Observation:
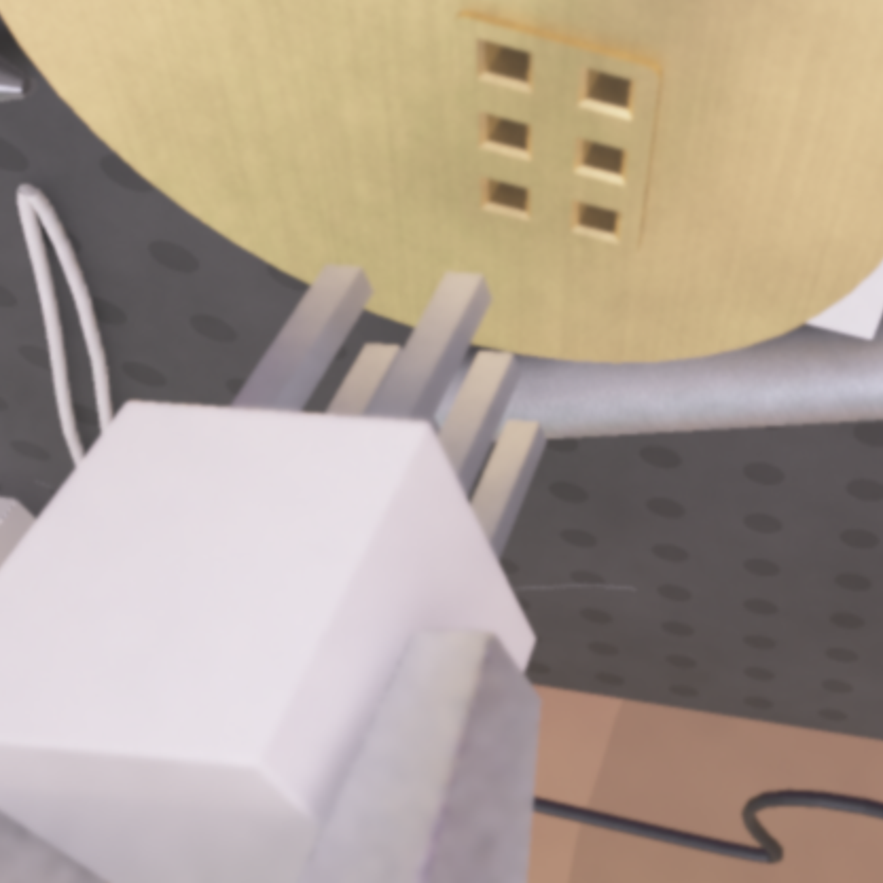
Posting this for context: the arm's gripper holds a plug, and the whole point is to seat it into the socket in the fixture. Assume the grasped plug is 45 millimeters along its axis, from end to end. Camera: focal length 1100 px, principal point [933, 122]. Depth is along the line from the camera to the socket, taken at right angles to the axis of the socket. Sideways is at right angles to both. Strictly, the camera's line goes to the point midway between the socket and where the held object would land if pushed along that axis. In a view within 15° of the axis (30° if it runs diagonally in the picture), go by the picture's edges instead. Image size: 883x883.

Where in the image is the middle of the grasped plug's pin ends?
[444, 359]

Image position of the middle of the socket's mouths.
[553, 148]

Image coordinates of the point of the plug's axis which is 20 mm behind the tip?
[352, 537]

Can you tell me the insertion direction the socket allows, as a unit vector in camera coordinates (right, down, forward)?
[0.11, -0.67, 0.73]

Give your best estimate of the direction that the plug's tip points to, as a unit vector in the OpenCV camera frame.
[0.08, -0.64, 0.76]

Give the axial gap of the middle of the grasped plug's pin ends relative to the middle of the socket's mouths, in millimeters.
31

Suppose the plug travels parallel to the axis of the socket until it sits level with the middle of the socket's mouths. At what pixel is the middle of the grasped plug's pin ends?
[552, 152]

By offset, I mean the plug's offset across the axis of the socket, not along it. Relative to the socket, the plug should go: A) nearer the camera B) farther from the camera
A

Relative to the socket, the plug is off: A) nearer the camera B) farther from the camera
B

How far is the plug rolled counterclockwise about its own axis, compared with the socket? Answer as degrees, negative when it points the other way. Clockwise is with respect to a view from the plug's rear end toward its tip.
15

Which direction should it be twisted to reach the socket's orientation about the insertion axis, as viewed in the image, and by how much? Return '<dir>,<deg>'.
clockwise,15

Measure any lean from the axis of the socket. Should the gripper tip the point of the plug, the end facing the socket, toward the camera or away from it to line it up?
Toward the camera

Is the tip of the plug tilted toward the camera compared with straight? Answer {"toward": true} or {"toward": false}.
{"toward": false}

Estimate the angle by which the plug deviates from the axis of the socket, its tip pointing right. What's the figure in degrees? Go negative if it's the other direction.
0
